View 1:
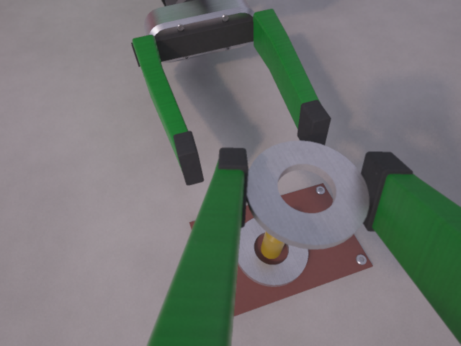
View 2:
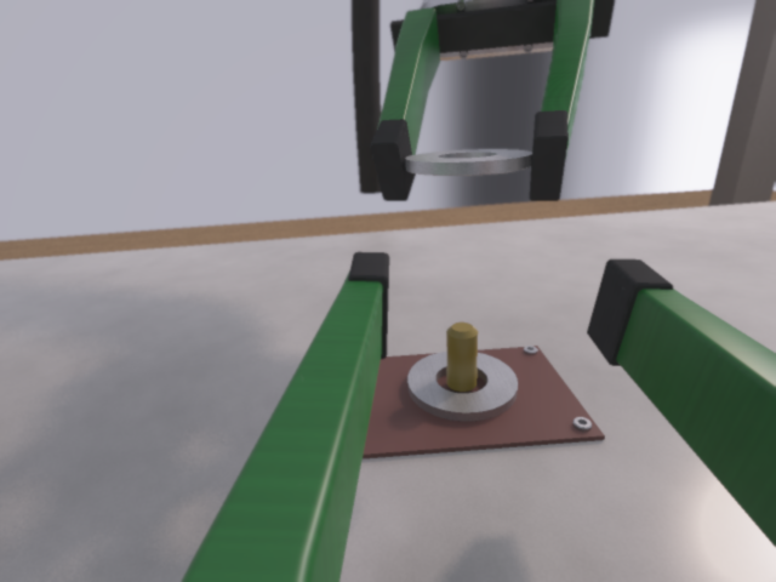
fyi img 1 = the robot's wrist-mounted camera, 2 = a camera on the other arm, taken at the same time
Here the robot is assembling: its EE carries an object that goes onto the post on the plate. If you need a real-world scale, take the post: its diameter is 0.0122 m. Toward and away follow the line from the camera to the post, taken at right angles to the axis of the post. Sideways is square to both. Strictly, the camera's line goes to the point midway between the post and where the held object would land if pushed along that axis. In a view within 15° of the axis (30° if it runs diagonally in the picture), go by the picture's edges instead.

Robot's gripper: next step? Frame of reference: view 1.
Move the object 4.9 mm left and 10.1 mm away from the camera. Then guide it straight on.
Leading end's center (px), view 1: x=304, y=193
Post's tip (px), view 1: x=277, y=231
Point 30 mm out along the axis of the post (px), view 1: x=286, y=204
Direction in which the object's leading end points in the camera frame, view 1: [-0.01, 0.56, 0.83]
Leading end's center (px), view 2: x=467, y=167
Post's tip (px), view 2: x=462, y=326
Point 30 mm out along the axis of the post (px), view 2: x=463, y=253
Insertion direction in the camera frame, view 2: [0.05, 0.92, 0.38]
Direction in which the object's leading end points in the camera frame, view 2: [0.05, 0.92, 0.38]
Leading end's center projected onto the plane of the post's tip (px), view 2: x=464, y=314
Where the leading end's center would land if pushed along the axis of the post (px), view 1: x=279, y=251

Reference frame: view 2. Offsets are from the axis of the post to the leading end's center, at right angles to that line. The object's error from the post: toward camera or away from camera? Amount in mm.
Away from camera, 11.2 mm.

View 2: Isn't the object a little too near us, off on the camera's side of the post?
No
